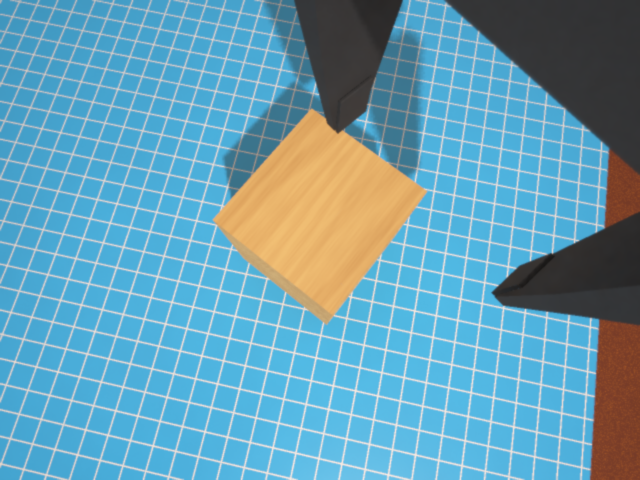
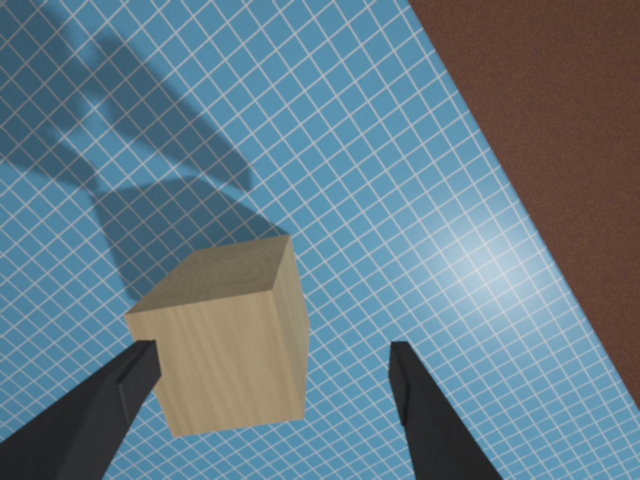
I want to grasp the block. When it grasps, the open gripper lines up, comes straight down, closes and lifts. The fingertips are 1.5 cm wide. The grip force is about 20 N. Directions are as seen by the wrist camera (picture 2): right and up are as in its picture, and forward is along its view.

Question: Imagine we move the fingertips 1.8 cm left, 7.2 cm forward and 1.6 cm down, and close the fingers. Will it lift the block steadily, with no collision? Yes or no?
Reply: No
